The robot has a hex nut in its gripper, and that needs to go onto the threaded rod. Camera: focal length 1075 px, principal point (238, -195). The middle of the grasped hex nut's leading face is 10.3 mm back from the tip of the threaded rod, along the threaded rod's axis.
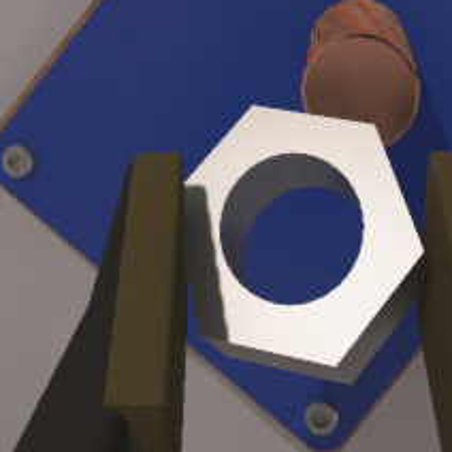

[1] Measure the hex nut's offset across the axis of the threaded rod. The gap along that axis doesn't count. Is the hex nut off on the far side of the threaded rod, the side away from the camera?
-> Yes
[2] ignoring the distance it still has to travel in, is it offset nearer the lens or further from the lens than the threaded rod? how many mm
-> further from the lens, 17.7 mm
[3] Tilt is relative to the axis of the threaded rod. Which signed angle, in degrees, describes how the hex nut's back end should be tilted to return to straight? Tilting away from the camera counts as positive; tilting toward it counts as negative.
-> +33°
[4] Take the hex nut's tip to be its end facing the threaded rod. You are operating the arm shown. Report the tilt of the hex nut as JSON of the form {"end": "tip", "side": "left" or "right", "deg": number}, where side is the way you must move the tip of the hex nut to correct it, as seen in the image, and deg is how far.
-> {"end": "tip", "side": "left", "deg": 9}
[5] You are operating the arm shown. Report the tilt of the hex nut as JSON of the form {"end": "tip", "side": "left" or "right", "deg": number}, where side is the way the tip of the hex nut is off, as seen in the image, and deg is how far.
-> {"end": "tip", "side": "right", "deg": 9}
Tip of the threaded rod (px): (360, 93)
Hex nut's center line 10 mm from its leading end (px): (296, 234)
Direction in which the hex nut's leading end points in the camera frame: [0.21, 0.57, 0.79]
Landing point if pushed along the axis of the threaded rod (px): (312, 226)
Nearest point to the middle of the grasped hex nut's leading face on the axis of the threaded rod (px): (361, 112)
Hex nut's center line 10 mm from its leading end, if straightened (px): (306, 288)
